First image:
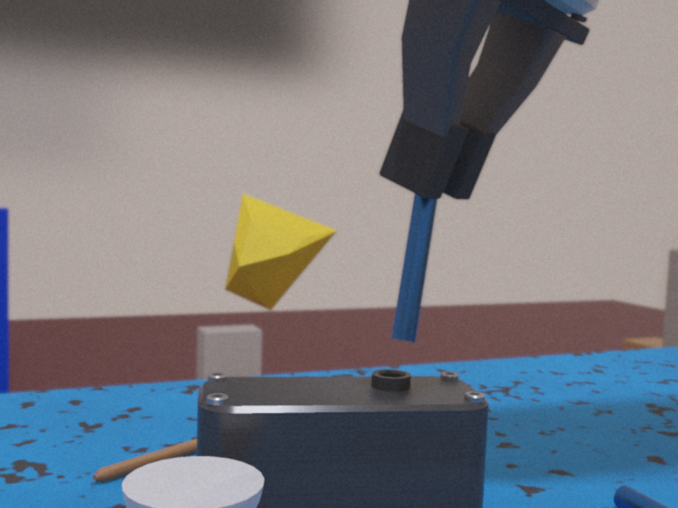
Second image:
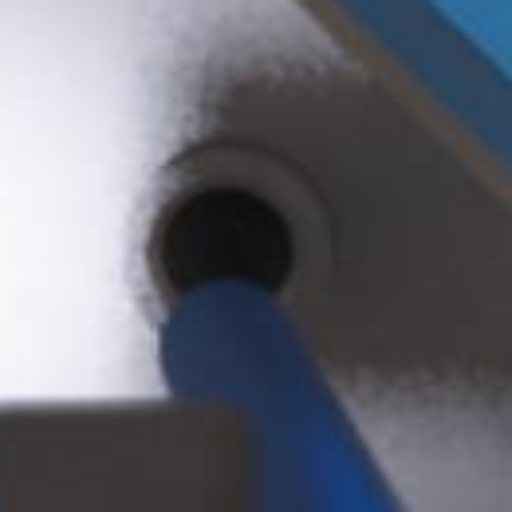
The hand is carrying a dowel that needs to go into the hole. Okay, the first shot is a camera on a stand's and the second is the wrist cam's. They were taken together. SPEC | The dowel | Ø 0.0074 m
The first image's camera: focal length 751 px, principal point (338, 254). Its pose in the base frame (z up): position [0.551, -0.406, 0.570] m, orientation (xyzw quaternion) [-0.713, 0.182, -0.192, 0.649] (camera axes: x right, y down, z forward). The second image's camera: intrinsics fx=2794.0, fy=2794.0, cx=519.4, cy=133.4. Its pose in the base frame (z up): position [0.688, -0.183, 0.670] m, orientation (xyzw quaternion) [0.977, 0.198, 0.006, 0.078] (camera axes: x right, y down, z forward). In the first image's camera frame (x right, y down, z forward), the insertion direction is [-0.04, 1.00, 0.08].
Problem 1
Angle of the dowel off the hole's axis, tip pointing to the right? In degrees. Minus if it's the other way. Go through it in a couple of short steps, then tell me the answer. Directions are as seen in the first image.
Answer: Tip at (403, 340)
30 mm back along its center line: (418, 244)
If it were straight, that would be at (407, 242)
The difference has a component of 11.2 px to the right
At about 3.29 px/mm, that's 11.2 / 3.29 = 3.4 mm
Its rear end leans asin(3.4 / 30) = 7° that way, so its tip points to the left
So: -7
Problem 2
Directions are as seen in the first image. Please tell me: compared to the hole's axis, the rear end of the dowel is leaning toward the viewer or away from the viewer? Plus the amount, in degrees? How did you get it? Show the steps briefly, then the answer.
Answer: If it were straight, the dowel would be seen about 79° from end-on
It's seen about 90° from end-on
Its rear end leans 90 - 79 = 11° away from the viewer, so its tip points toward the viewer
So: Away, 11°
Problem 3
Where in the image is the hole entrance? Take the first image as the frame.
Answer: (391, 373)
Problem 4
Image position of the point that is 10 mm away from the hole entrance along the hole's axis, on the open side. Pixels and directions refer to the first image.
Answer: (392, 341)
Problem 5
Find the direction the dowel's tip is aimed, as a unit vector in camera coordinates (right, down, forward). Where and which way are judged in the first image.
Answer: [-0.17, 0.98, -0.10]
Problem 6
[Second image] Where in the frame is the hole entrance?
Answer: (225, 254)
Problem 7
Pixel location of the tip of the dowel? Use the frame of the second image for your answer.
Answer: (226, 348)
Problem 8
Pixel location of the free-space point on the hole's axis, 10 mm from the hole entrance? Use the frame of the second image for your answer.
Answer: (202, 292)
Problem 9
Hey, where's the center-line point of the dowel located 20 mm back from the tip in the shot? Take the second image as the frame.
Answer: (272, 444)
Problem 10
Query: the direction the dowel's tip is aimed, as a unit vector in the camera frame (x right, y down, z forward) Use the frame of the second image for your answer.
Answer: [-0.21, -0.15, 0.97]
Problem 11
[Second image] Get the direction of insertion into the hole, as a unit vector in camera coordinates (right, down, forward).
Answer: [0.02, -0.16, 0.99]
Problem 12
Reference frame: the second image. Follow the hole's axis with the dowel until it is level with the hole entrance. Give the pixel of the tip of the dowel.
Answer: (249, 305)
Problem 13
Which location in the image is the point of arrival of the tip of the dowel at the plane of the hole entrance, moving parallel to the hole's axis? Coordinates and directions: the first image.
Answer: (401, 374)
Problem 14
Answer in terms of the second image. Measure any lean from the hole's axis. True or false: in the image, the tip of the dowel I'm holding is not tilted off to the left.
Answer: False
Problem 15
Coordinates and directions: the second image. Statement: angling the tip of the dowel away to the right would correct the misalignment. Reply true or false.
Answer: true
